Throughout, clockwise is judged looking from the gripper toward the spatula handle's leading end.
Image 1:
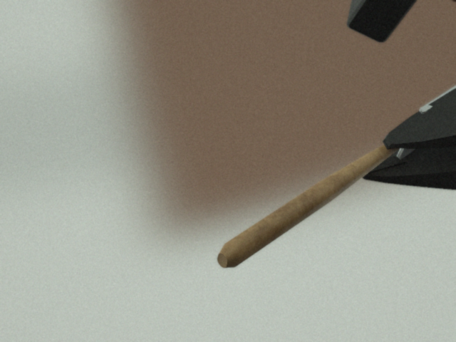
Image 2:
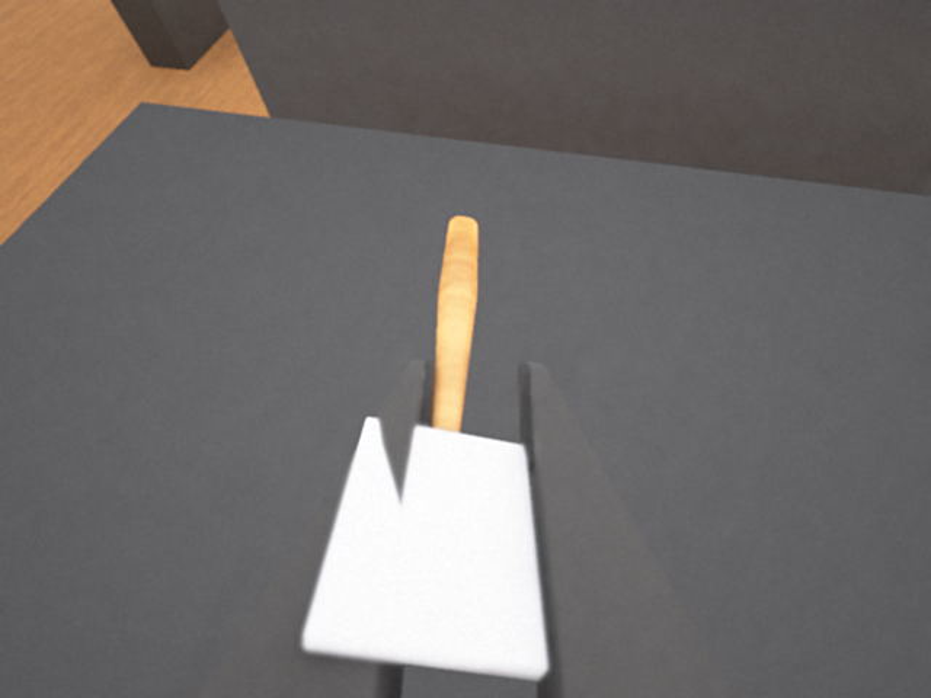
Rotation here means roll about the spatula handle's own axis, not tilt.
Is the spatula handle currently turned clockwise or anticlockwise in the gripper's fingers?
Clockwise

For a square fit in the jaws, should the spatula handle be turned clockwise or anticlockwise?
Anticlockwise
